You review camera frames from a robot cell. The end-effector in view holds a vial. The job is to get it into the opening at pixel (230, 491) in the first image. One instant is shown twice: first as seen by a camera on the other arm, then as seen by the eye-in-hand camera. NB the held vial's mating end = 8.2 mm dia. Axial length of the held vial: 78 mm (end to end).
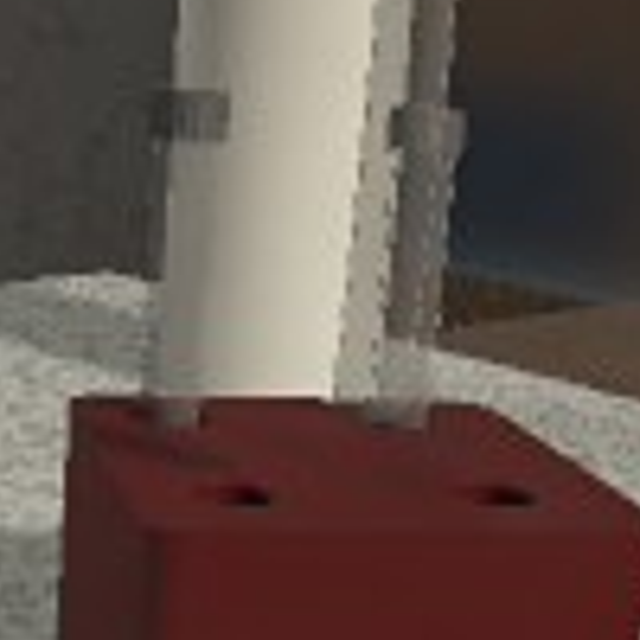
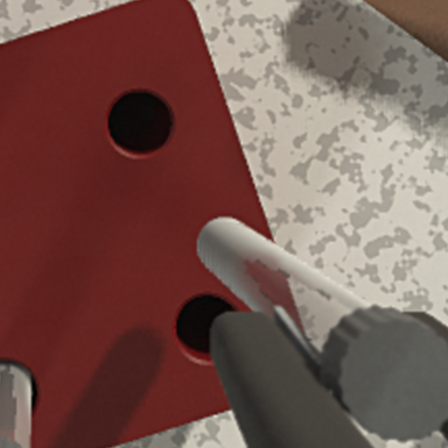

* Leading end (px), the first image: (368, 411)
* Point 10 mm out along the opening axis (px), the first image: (238, 406)
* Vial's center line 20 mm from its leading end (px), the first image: (390, 233)
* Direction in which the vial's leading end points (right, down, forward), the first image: [-0.06, 0.93, 0.37]
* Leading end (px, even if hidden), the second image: (224, 245)
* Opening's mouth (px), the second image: (208, 328)
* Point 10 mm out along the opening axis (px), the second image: (217, 344)
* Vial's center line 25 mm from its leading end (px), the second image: (262, 274)
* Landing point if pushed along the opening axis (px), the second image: (213, 233)
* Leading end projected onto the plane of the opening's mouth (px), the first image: (357, 506)
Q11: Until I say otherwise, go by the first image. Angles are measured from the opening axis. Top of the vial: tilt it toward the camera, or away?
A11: Away
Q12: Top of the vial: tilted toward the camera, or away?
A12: Toward
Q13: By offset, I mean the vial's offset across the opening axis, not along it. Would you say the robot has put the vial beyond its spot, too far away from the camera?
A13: No
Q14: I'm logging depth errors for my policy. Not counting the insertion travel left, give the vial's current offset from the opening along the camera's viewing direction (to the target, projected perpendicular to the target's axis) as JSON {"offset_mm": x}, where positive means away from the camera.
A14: {"offset_mm": -1}
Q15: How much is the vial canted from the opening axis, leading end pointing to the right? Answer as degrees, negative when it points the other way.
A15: -1
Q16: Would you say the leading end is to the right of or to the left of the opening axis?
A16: Right
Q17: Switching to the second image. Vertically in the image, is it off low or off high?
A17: High
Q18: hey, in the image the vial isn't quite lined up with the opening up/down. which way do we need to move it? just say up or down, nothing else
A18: down
